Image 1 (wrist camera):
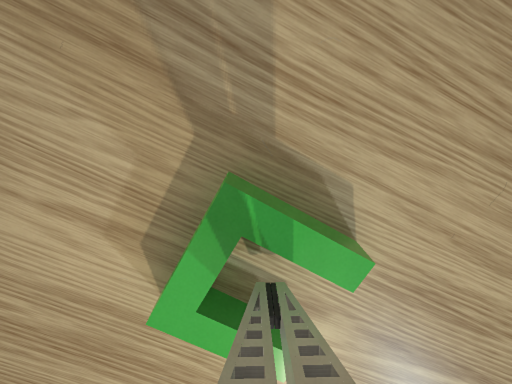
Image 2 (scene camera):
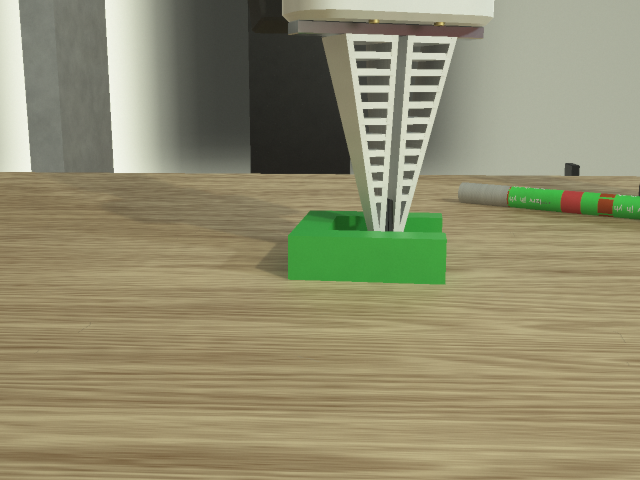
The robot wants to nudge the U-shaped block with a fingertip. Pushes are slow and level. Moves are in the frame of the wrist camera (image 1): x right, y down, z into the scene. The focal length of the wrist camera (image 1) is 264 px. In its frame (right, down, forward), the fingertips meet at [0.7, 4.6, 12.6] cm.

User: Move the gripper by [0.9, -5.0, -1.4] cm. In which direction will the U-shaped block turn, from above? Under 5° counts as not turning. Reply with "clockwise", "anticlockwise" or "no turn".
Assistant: anticlockwise

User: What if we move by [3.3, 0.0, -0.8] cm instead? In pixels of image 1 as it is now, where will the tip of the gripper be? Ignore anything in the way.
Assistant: [345, 294]

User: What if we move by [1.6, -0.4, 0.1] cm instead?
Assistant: [302, 278]

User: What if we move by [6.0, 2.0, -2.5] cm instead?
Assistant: [428, 364]
